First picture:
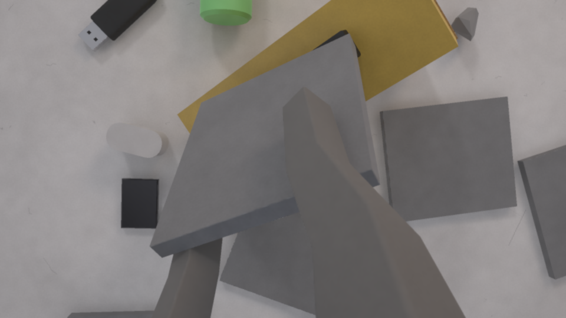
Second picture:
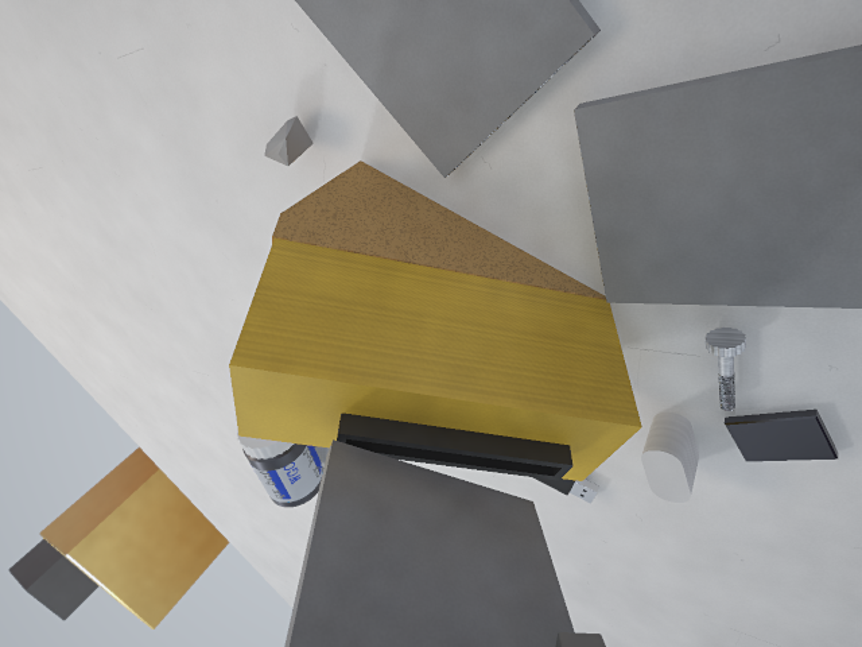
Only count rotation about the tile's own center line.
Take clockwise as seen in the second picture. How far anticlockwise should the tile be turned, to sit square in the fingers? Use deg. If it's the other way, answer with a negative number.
21.1
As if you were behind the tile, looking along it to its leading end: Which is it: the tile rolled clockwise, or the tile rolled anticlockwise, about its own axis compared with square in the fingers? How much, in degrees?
21.1 deg clockwise
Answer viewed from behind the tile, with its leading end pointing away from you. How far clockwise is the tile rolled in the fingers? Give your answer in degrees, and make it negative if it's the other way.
21.1
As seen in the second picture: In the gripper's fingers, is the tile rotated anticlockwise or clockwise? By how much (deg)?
21.1 deg clockwise
